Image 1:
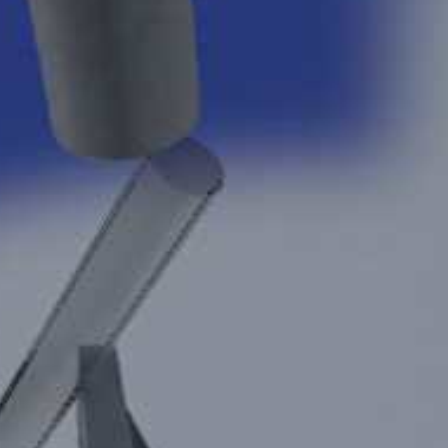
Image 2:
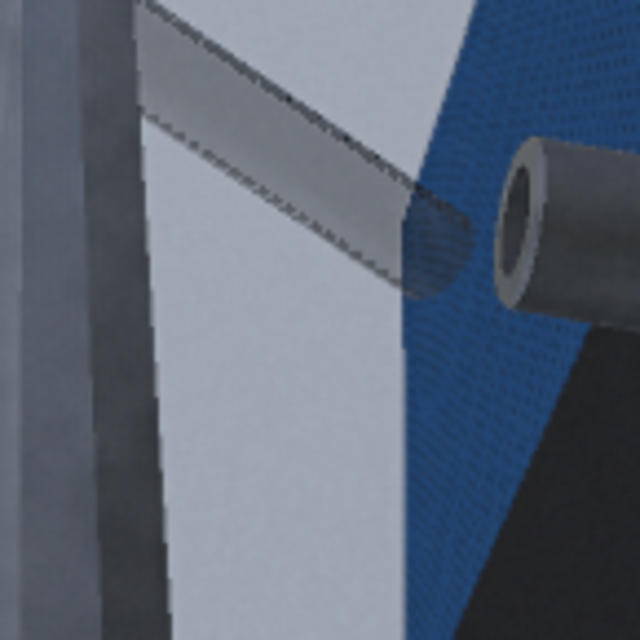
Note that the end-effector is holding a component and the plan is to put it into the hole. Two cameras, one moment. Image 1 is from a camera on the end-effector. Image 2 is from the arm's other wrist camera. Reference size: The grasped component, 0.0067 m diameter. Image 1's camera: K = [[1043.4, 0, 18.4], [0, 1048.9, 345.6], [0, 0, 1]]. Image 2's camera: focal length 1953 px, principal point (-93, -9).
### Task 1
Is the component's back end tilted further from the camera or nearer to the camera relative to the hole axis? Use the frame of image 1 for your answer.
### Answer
Further
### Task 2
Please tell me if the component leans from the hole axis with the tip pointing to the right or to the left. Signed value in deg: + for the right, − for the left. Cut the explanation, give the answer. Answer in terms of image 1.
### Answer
29
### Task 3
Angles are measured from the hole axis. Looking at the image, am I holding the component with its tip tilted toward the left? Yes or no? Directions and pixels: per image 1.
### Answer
No
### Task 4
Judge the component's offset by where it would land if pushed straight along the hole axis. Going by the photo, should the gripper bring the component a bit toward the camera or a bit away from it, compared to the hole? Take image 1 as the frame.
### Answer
A bit away from the camera, 1.2 mm.
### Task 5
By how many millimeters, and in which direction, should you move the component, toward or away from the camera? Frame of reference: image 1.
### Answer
1.2 mm away from the camera
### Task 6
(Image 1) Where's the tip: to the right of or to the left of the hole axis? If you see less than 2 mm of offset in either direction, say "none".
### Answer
Right
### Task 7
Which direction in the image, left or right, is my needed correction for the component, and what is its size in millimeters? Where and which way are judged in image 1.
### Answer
Left, 4.3 mm
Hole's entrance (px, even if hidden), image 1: (126, 120)
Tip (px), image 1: (186, 164)
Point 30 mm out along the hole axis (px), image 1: (160, 384)
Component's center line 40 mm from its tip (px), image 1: (23, 421)
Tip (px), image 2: (438, 257)
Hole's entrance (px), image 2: (514, 221)
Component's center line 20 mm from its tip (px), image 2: (208, 100)
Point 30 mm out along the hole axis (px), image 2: (63, 141)
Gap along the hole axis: 3.9 mm
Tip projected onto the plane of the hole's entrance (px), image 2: (497, 268)
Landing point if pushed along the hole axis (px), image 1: (182, 121)
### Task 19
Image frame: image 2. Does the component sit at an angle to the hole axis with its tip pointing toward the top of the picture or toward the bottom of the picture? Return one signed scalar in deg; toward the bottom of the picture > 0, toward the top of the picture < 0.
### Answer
22
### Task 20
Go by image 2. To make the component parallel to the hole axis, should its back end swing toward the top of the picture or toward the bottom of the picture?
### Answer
Down
